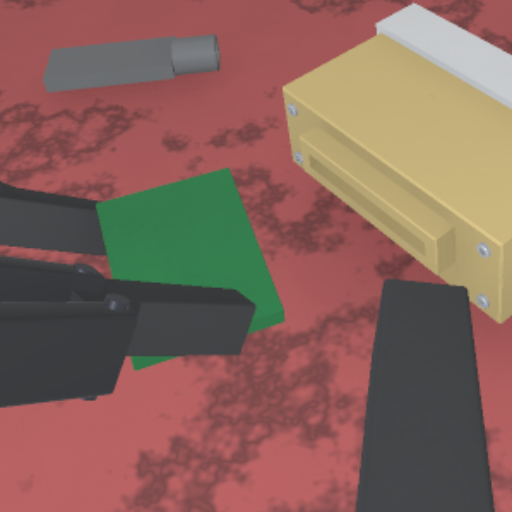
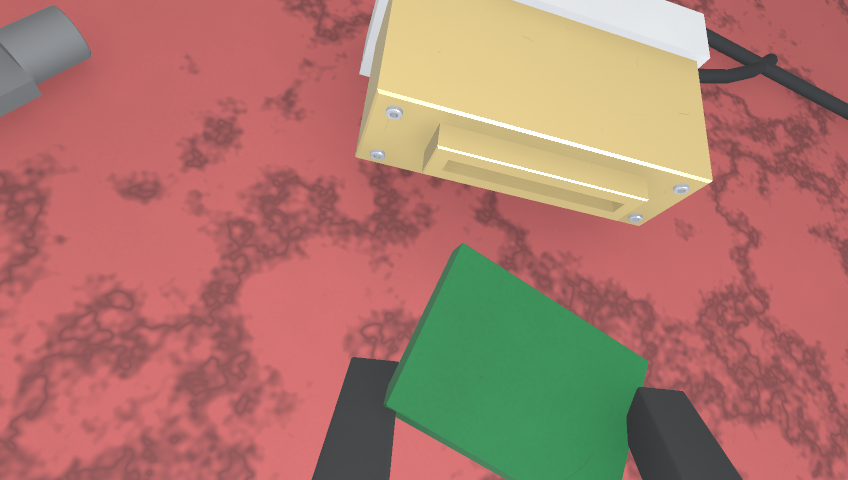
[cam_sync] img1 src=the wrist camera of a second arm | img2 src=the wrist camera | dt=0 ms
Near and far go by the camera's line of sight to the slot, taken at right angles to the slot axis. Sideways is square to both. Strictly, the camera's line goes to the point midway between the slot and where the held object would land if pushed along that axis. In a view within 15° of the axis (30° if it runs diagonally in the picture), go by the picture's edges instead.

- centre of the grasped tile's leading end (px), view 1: [255, 239]
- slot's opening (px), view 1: [363, 202]
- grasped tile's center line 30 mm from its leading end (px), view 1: [138, 274]
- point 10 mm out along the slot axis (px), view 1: [336, 220]
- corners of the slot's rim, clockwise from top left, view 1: [308, 153], [424, 243], [425, 257], [310, 166]
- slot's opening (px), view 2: [535, 187]
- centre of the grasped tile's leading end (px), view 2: [552, 306]
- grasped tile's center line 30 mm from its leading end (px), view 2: [507, 438]
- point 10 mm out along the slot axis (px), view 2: [534, 221]
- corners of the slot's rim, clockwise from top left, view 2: [448, 159], [624, 204], [613, 212], [441, 170]
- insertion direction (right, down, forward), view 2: [0.10, -0.91, 0.41]
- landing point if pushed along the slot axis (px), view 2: [553, 166]
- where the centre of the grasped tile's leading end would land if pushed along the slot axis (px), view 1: [359, 172]
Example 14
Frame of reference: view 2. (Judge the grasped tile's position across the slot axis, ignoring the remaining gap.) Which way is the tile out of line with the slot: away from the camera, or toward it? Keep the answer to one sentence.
It is out of line toward the camera.
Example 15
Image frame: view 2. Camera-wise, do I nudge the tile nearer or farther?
farther
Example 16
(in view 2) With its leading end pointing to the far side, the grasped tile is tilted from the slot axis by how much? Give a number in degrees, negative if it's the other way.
11
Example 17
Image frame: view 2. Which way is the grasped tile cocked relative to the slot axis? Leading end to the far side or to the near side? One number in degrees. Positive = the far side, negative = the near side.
11
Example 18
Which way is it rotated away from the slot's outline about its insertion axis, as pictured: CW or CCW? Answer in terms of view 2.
CW
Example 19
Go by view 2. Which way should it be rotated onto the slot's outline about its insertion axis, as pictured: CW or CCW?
CCW
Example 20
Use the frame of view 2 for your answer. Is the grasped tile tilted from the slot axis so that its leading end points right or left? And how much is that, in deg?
right, 16 degrees
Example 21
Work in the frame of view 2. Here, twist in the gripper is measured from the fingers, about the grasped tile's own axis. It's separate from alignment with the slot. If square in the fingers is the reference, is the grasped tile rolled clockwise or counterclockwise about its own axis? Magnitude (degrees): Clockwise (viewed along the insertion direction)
clockwise, 19 degrees
